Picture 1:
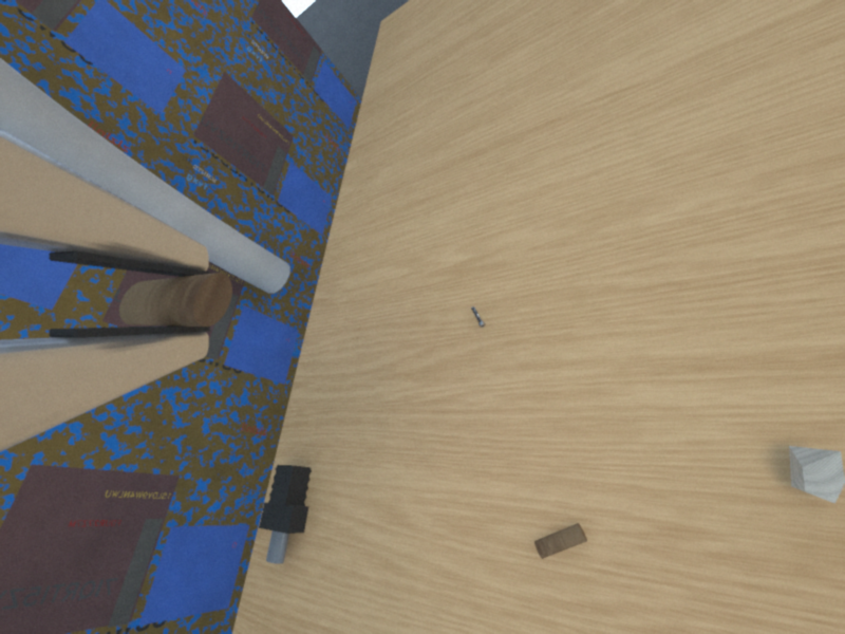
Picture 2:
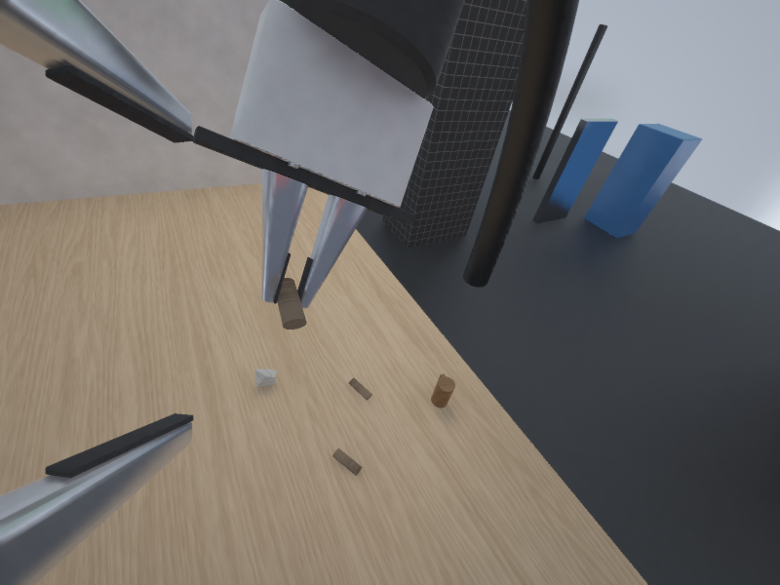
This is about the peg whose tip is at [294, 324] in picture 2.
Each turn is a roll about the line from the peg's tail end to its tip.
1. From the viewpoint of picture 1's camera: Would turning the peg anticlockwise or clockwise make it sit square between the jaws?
Anticlockwise
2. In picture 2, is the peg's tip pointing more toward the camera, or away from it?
Toward
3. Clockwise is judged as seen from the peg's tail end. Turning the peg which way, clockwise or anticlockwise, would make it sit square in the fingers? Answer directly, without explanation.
Anticlockwise
